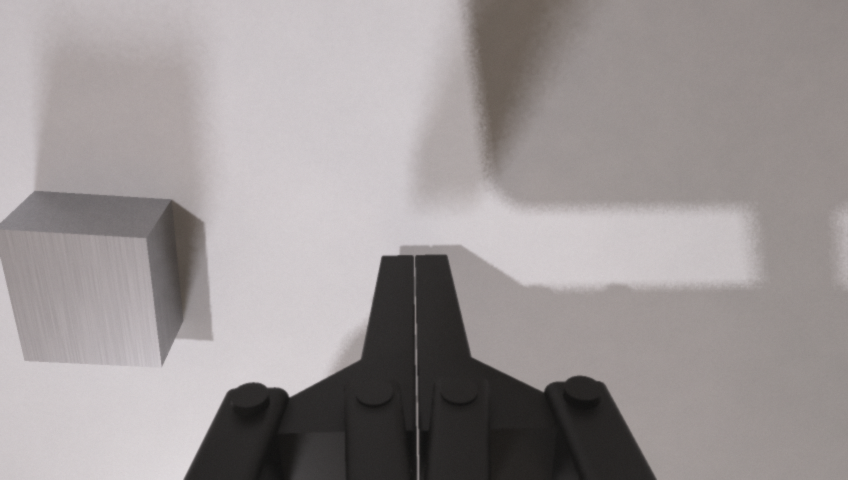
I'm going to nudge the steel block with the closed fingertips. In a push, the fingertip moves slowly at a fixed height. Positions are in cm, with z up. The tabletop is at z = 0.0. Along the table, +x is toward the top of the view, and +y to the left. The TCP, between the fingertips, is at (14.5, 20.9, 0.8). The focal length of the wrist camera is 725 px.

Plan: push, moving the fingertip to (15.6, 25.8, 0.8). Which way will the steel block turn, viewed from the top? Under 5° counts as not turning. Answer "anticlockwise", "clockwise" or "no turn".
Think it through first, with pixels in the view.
The push goes from (414, 280) to (117, 227).
In the view, it goes mostly left.
The center of mass is at (98, 279).
The push's line passes above the center of mass.
Pushing left, above the center of mass, turns it counterclockwise.
Answer: anticlockwise
